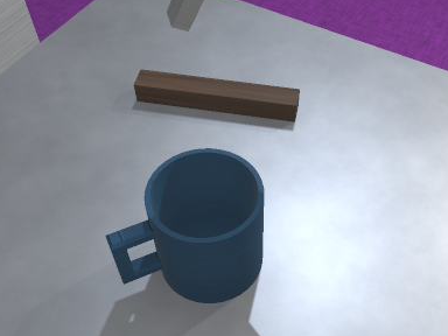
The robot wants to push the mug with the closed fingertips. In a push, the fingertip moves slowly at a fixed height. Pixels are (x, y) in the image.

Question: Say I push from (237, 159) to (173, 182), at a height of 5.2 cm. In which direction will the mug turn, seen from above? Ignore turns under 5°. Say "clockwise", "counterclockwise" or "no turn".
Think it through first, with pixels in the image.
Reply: In the image, it goes mostly left.
The center of mass is at (200, 235). Projected to the push's height, it's at (198, 218).
The push's line passes above the center of mass.
Pushing left, above the center of mass, turns it counterclockwise.
Answer: counterclockwise
